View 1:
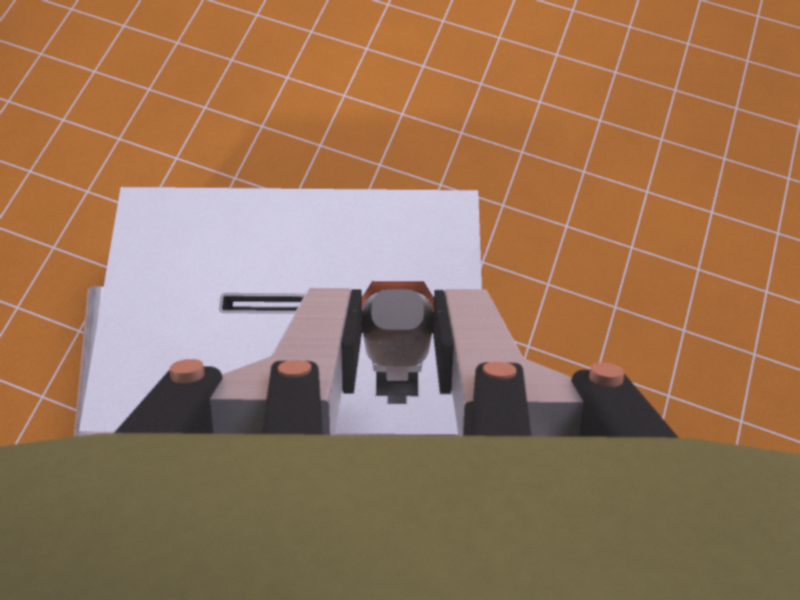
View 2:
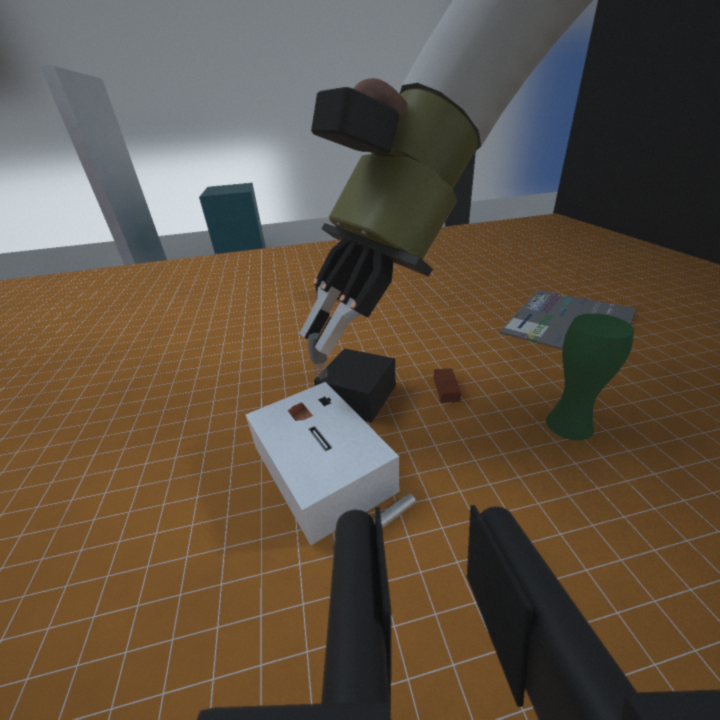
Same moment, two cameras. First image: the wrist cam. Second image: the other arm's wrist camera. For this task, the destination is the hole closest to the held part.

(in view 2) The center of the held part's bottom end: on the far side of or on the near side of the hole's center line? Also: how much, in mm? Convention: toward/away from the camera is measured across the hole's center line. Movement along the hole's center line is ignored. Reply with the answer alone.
Far side, 0.1 mm
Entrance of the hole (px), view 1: (397, 383)
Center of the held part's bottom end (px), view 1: (397, 358)
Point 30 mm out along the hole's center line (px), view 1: (397, 355)
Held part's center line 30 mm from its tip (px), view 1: (397, 320)
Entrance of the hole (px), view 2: (324, 401)
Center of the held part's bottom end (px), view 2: (320, 374)
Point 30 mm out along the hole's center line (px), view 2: (320, 373)
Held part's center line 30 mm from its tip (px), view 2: (316, 343)
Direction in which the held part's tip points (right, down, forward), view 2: [0.05, 0.83, 0.56]
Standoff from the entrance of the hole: 28.1 mm
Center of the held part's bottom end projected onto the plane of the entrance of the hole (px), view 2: (324, 401)
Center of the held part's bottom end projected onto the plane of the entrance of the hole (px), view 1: (397, 384)
